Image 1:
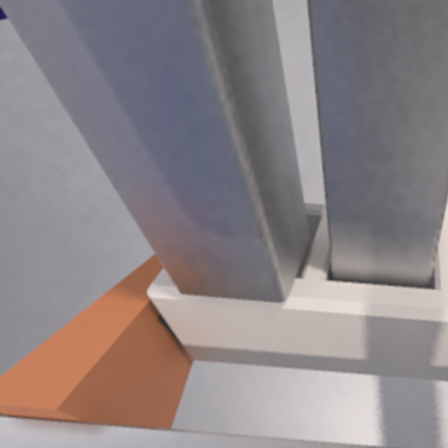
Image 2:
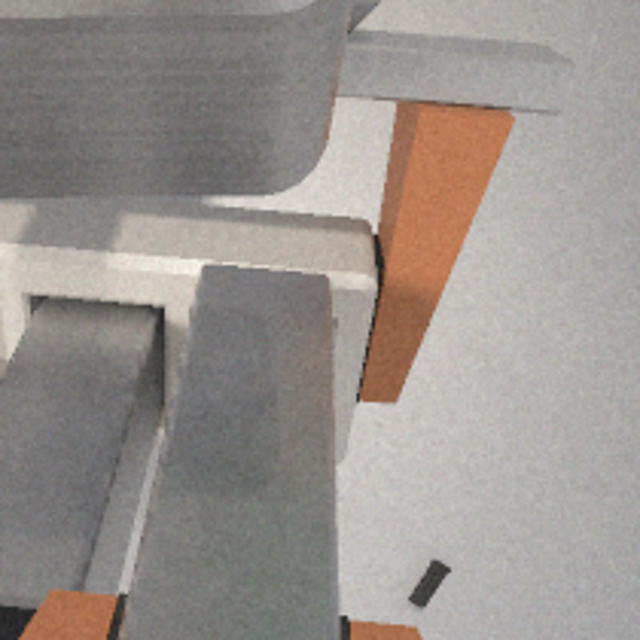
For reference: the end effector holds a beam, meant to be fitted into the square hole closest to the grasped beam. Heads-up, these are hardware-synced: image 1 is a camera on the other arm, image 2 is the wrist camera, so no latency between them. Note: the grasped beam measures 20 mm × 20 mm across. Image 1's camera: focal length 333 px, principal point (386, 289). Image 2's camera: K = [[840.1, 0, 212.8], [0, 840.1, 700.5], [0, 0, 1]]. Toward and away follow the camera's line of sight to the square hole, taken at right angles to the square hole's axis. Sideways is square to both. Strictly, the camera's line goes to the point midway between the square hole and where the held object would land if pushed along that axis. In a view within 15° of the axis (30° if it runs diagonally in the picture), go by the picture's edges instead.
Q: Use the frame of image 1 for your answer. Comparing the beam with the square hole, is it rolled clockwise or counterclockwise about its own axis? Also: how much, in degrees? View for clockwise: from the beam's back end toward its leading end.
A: clockwise, 1°
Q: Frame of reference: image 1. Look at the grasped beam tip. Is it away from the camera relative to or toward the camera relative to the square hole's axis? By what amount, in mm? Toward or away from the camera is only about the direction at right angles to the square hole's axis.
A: toward, 7.7 mm
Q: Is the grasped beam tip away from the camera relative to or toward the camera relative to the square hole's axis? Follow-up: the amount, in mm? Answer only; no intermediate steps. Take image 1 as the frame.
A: toward, 7.7 mm
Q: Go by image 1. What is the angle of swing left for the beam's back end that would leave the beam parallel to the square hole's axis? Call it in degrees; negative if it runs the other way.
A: -1
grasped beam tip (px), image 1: (250, 260)
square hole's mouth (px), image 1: (262, 236)
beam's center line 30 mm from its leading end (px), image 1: (191, 94)
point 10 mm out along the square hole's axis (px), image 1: (251, 195)
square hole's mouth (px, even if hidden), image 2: (257, 382)
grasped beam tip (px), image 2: (259, 334)
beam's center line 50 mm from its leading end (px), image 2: (241, 526)
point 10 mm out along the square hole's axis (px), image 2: (254, 414)
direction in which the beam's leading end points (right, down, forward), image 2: [0.08, -0.75, 0.66]
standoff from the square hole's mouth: 0.6 mm
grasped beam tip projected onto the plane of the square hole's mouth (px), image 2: (259, 332)
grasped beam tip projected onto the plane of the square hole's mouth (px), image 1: (250, 263)
